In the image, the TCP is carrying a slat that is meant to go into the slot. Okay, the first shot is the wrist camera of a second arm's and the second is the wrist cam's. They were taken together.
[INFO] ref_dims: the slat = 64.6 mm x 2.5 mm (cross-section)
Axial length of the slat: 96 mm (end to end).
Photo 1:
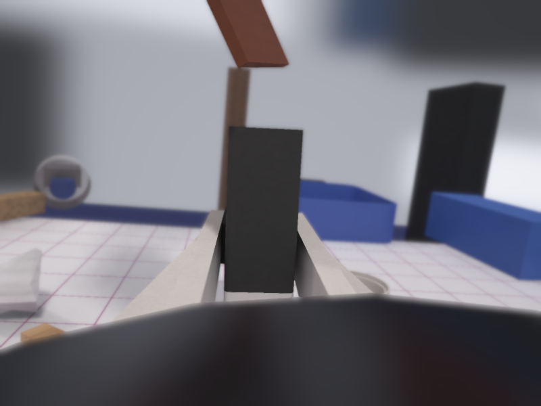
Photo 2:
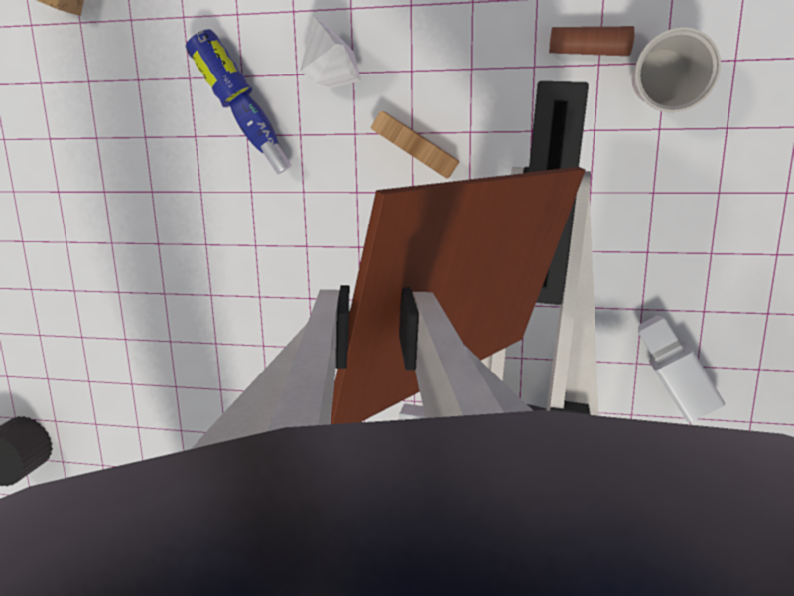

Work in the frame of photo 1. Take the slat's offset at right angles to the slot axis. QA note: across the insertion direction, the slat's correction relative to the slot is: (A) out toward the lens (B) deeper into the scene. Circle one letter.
B
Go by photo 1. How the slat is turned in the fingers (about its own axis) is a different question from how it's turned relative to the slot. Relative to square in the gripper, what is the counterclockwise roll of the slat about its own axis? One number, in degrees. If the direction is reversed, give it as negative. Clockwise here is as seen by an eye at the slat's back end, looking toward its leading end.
-13
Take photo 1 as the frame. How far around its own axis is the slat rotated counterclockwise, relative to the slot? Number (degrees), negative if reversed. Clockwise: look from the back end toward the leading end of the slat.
-15
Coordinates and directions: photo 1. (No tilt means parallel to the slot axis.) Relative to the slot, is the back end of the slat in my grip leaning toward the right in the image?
No
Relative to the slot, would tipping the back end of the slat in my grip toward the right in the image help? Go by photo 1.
Yes
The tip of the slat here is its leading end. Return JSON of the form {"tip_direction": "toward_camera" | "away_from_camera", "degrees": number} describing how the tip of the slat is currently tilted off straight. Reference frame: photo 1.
{"tip_direction": "away_from_camera", "degrees": 3}
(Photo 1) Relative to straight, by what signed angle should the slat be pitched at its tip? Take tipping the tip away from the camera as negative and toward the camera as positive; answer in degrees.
+3°
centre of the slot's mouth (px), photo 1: [260, 127]
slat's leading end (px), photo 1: [270, 65]
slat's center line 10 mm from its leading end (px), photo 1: [254, 29]
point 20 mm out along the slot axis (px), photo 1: [263, 62]
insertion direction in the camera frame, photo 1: [-0.05, 0.98, 0.18]
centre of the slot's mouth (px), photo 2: [550, 197]
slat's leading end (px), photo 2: [549, 258]
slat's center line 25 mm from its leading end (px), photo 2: [511, 271]
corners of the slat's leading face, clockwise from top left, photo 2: [578, 167], [585, 170], [522, 338], [517, 335]
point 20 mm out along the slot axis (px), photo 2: [551, 204]
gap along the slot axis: 16 mm
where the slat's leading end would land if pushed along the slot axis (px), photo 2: [548, 249]
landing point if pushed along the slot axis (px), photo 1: [267, 127]
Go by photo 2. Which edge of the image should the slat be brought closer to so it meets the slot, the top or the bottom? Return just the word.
top
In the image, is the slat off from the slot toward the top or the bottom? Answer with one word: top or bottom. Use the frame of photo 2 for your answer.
bottom
